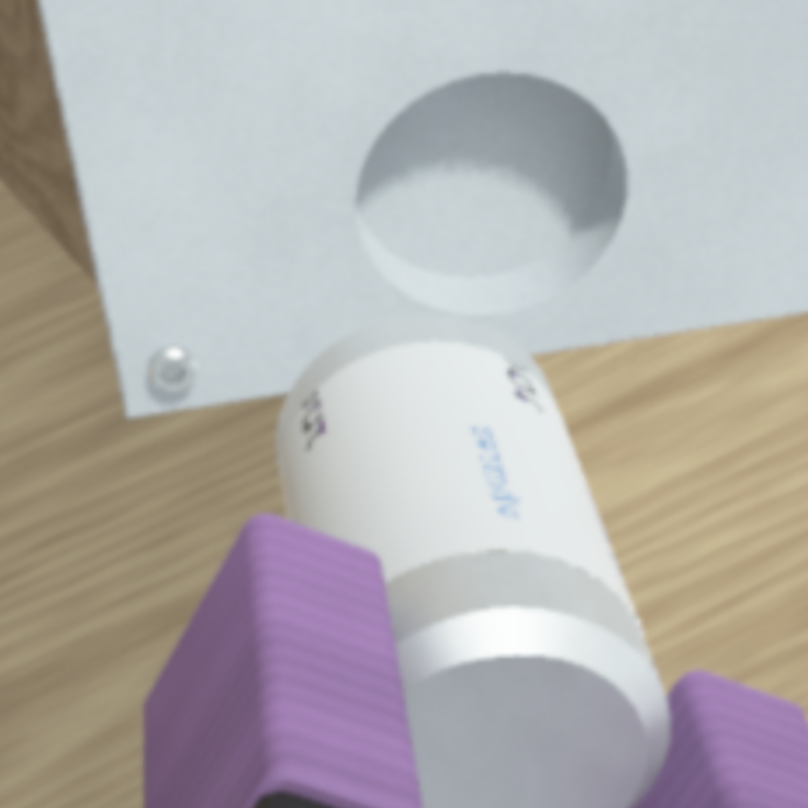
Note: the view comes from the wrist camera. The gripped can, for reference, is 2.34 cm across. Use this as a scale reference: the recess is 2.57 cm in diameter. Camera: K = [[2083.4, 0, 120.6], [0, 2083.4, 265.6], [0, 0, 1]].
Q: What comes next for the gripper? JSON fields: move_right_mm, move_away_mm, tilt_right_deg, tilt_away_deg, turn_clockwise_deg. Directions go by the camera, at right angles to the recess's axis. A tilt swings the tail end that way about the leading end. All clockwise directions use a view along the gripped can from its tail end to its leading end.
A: {"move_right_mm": 12.3, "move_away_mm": -4.0, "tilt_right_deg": -1, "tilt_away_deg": 0, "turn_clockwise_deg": 0}
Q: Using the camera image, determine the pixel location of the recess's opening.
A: [491, 197]
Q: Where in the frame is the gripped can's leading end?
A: [412, 421]
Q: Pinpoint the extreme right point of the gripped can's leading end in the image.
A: [523, 389]
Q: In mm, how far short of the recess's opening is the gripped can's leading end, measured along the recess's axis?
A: 27 mm
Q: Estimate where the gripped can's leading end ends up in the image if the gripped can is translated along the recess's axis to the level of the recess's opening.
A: [376, 269]
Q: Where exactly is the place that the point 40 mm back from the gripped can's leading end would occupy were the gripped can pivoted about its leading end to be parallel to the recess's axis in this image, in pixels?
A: [489, 745]
